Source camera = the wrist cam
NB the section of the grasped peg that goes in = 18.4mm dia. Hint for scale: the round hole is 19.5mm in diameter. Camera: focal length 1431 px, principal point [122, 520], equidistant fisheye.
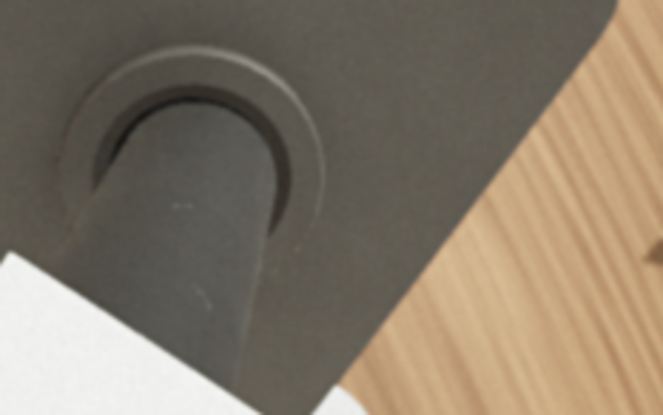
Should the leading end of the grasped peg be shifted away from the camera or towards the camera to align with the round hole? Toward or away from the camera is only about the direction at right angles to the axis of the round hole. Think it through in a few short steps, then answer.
Tip at [196, 179], round hole at [192, 180]
Gap along the axis ≈ 2.9 mm
Pushed straight in, it lands at [194, 172]
Its miss has a component of 7.4 px towards the camera
Scale that way ≈ 8.06 px/mm
Offset = 7.4 / 8.06 = 0.9 mm
So: Away
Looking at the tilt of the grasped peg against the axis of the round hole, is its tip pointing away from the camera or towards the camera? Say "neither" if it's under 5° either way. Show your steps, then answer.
Tip at [196, 179]
50 mm back along its center line: [132, 341]
If it were straight, that would be at [235, 357]
The difference has a component of 33.2 px towards the camera
At about 10.9 px/mm, that's 33.2 / 10.9 = 3.0 mm
Its back end leans asin(3.0 / 50) = 3° that way, so its tip points away from the camera
So: neither
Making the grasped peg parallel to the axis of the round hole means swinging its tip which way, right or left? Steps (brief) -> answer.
Tip at [196, 179]
50 mm back along its center line: [132, 341]
If it were straight, that would be at [235, 357]
The difference has a component of 97.9 px left
At about 11.97 px/mm, that's 97.9 / 11.97 = 8.2 mm
Its back end leans asin(8.2 / 50) = 9° that way, so its tip points right
So: Left
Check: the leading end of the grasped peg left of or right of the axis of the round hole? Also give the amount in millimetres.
Right, 0.5 mm
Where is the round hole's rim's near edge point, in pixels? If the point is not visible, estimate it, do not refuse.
[174, 103]
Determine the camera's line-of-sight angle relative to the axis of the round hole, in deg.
18°
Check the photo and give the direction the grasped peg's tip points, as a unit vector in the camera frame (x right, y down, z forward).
[0.15, -0.49, 0.86]
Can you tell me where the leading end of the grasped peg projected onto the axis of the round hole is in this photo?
[193, 188]
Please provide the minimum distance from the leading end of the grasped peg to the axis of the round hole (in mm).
1.1 mm
